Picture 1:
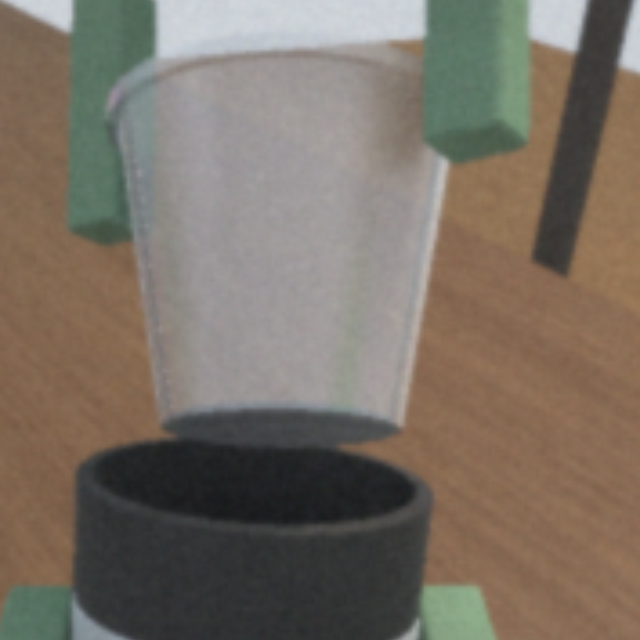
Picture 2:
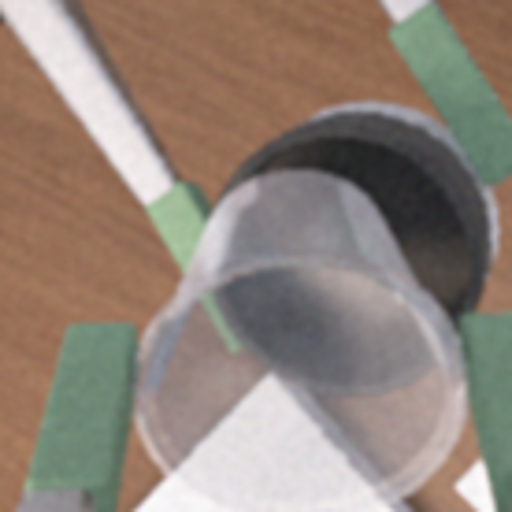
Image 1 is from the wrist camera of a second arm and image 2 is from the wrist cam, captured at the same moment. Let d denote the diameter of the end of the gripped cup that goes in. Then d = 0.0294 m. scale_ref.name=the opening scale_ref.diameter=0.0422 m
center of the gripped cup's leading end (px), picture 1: [280, 430]
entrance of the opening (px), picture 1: [254, 476]
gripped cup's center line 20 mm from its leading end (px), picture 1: [283, 268]
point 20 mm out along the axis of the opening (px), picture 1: [264, 319]
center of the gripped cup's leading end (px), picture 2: [296, 254]
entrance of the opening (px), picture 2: [341, 265]
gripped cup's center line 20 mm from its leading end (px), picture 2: [298, 324]
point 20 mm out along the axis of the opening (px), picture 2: [313, 298]
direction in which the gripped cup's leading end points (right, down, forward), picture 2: [-0.02, -0.53, 0.85]
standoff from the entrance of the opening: 7.6 mm
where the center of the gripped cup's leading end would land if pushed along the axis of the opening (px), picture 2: [307, 243]
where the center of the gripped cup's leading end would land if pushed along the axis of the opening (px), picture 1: [275, 490]

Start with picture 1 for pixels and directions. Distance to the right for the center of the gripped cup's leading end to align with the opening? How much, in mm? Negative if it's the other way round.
-2.8

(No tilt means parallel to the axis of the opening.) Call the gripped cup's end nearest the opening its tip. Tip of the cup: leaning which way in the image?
Right

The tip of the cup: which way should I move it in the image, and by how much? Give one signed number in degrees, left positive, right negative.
3.0°

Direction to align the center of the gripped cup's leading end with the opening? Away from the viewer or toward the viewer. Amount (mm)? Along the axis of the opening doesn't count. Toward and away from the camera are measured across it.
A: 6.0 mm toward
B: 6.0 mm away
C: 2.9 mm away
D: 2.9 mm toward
B

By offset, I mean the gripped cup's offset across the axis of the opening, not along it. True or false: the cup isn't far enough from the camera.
True

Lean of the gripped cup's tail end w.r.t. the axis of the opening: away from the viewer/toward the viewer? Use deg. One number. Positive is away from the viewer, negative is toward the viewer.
21.6
